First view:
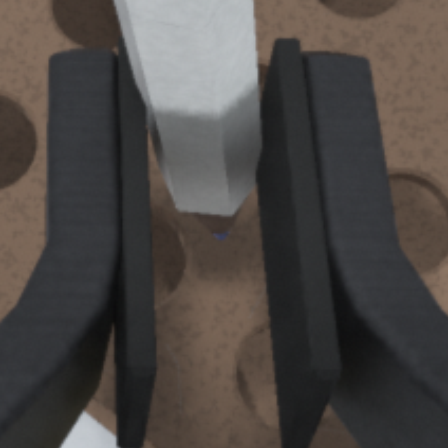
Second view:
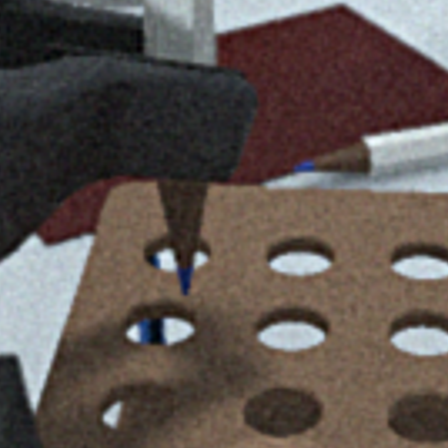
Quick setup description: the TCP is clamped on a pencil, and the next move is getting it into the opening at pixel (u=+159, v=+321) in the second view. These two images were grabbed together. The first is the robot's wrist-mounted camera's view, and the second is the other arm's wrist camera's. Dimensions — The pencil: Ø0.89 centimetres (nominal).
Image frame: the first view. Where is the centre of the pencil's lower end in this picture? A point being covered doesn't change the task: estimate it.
(221, 235)
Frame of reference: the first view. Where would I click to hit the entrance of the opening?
(134, 255)
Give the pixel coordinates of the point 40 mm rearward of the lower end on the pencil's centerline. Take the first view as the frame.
(191, 58)
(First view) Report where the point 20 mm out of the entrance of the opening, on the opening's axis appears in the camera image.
(141, 216)
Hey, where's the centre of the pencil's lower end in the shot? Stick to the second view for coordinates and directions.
(185, 294)
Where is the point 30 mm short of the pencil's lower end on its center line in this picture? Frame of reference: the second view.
(180, 78)
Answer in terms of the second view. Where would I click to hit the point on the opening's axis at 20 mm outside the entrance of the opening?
(148, 202)
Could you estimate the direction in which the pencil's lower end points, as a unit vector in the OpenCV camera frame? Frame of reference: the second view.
[-0.02, 0.85, 0.53]
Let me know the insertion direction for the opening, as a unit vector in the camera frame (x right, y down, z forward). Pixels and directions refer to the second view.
[0.00, 0.74, 0.68]
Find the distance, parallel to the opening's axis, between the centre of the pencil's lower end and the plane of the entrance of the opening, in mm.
9.1 mm
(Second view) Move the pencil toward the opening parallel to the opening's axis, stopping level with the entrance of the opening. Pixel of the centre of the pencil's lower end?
(189, 347)
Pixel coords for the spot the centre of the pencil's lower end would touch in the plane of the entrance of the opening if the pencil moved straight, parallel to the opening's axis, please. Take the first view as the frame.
(213, 252)
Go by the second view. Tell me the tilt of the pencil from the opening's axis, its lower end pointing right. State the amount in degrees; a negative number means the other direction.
-3
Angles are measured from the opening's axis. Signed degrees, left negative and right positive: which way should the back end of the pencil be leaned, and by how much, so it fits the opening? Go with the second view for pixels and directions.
-3°
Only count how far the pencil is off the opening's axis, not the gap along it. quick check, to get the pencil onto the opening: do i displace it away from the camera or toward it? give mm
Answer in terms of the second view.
away from the camera, 7.0 mm
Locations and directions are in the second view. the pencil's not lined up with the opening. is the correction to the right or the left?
to the left
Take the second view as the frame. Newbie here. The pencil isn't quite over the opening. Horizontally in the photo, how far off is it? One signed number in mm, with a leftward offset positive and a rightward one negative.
-4.0 mm
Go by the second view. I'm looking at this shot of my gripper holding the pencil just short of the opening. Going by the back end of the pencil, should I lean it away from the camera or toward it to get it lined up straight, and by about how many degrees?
Toward the camera, 10°
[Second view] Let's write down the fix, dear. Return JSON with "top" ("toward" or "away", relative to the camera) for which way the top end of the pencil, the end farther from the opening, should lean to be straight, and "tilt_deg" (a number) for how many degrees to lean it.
{"top": "toward", "tilt_deg": 10}
